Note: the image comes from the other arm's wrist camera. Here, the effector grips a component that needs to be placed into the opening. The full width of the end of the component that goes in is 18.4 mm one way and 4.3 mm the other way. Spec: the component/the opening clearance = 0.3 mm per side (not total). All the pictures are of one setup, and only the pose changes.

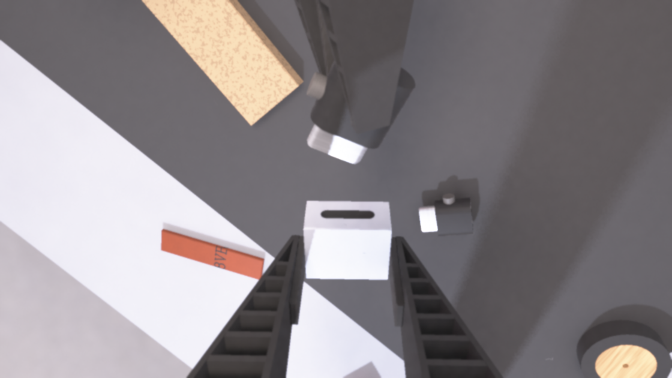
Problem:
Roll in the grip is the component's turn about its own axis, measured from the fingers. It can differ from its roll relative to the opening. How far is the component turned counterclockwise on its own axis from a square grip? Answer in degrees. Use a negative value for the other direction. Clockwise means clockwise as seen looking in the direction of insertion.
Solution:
-17
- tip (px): (332, 152)
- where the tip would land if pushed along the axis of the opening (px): (333, 213)

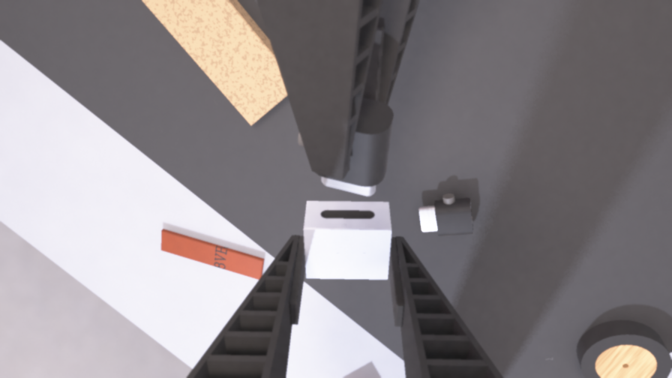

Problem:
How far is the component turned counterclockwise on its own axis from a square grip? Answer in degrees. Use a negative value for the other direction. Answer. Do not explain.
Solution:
8
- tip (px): (348, 186)
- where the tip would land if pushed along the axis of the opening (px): (347, 217)

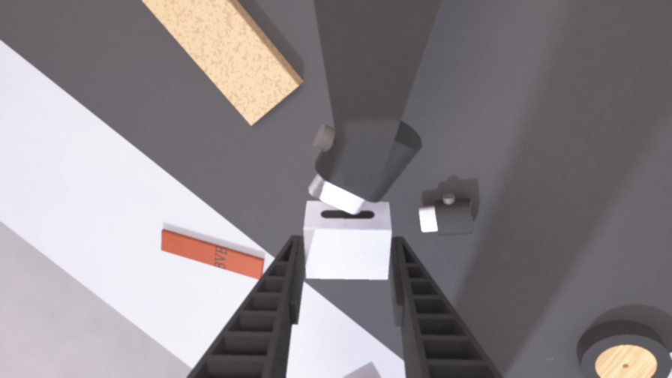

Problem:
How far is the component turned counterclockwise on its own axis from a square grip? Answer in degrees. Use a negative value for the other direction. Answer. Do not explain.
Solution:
0
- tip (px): (333, 201)
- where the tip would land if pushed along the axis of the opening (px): (333, 232)

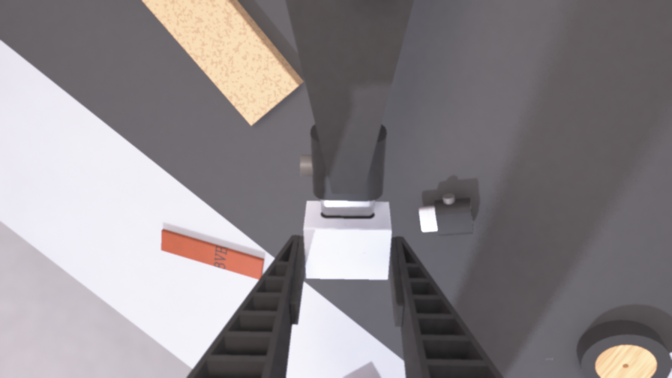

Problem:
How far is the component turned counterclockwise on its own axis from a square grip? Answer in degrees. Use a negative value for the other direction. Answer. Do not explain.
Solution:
0
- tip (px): (347, 211)
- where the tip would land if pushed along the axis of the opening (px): (347, 214)

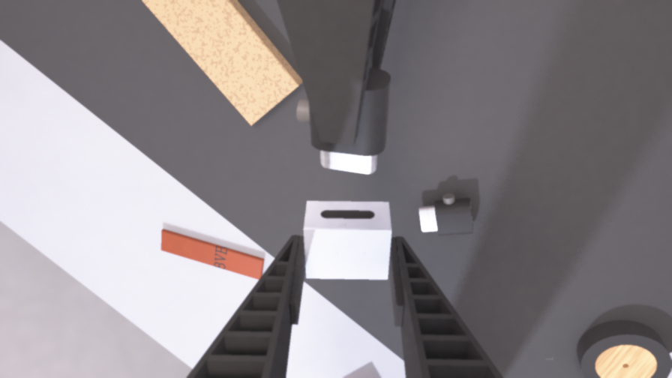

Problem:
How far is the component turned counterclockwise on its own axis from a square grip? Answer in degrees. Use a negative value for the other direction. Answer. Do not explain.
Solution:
2
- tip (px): (348, 167)
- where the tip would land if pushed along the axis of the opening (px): (347, 214)

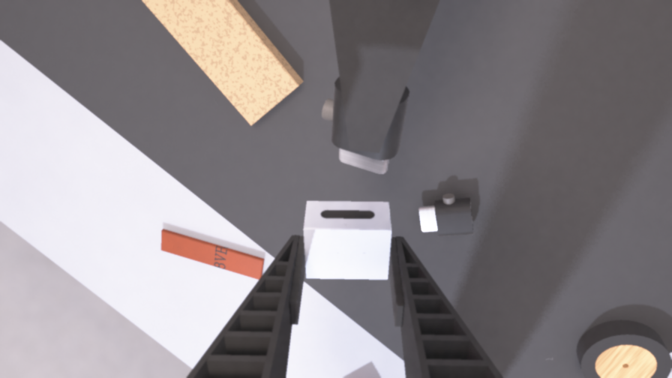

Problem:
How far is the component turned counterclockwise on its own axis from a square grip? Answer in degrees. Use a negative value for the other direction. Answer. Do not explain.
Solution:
-17
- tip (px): (362, 164)
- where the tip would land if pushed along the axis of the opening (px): (361, 190)
